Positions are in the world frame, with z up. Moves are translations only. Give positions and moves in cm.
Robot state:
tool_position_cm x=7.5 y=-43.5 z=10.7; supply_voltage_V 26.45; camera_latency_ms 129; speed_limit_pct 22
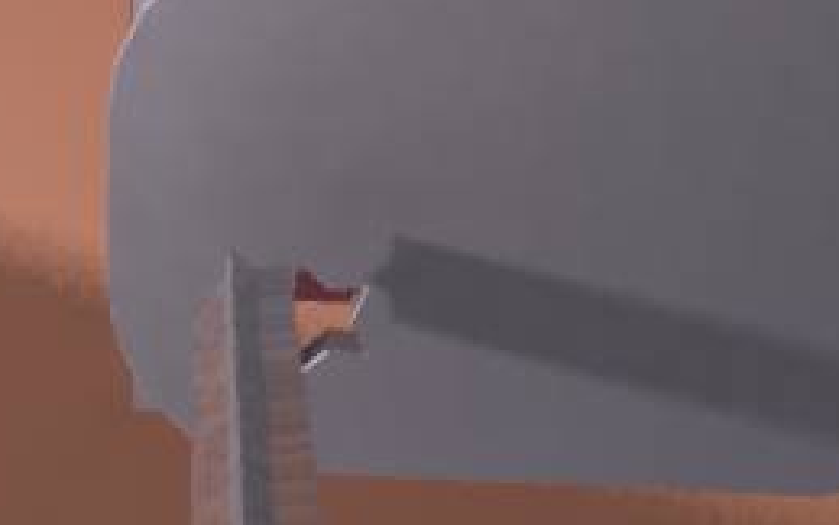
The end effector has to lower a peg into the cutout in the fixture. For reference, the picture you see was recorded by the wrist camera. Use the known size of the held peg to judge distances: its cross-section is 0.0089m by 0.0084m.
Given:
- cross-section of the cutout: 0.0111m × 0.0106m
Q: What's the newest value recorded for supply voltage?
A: 26.45 V
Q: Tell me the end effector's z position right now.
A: 10.7
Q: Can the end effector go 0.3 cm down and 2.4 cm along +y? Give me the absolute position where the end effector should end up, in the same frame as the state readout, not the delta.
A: x=7.5 y=-41.1 z=10.4
